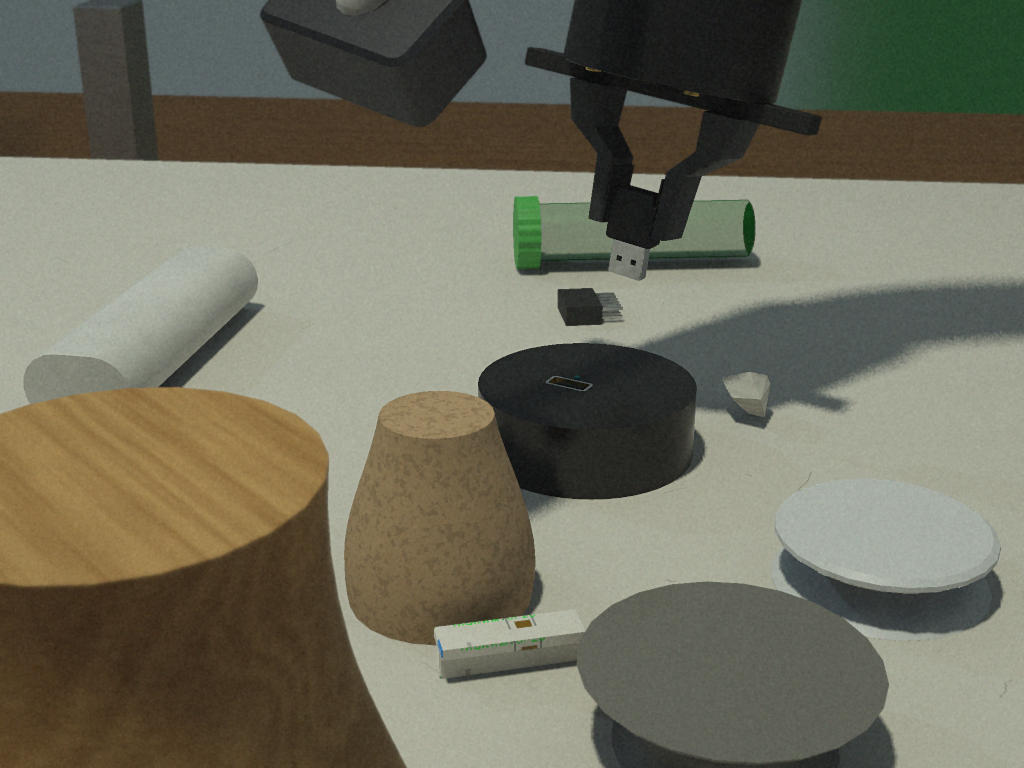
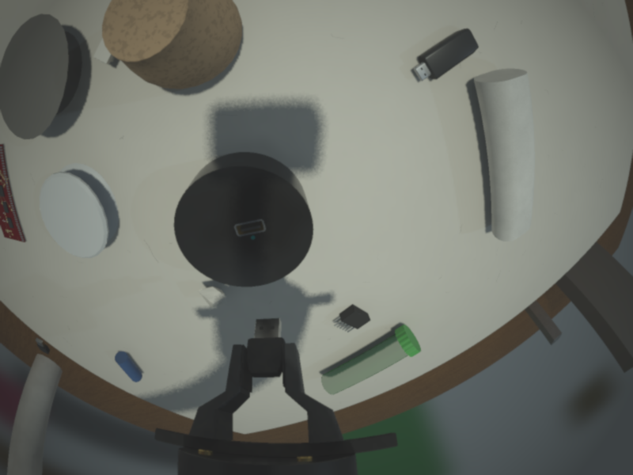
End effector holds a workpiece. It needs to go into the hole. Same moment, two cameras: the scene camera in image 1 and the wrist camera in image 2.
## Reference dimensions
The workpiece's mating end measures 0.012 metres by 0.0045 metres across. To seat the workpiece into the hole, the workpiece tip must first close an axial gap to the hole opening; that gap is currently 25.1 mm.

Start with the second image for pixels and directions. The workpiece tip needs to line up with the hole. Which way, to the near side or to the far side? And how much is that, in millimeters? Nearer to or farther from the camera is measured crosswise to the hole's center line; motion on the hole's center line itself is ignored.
Near side, 37 mm
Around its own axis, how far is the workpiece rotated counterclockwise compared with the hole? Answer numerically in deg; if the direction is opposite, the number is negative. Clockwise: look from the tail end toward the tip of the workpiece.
-2
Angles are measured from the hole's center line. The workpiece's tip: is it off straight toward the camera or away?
Toward, by 4°.
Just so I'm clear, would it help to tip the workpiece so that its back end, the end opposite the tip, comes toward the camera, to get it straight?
Yes
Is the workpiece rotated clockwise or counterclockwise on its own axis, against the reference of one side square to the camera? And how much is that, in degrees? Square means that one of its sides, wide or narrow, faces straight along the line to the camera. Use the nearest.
Counterclockwise, 15°
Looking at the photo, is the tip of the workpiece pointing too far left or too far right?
It's pointing too far right.
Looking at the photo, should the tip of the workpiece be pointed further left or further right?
It should be pointed further left.
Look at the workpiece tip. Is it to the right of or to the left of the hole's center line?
Right
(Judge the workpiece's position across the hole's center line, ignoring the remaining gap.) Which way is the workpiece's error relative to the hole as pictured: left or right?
Right
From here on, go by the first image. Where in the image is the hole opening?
[569, 383]
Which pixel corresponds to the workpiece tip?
[626, 274]
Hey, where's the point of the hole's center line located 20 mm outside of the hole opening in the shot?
[570, 324]
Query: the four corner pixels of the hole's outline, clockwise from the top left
[547, 382], [555, 376], [590, 384], [583, 390]
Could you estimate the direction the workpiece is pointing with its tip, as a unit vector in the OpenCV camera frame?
[-0.12, 0.90, 0.42]
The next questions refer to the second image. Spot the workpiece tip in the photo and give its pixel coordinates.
[268, 320]
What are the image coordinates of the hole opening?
[250, 227]
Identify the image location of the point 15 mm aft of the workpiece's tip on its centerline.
[266, 347]
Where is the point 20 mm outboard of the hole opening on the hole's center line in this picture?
[247, 253]
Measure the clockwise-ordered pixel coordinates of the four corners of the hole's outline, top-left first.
[235, 226], [261, 220], [264, 229], [238, 235]
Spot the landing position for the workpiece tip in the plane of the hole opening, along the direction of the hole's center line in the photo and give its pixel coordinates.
[267, 285]
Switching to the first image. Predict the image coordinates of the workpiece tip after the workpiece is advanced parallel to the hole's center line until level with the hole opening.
[624, 345]
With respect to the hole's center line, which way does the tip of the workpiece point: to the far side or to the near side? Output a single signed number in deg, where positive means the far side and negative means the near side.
1
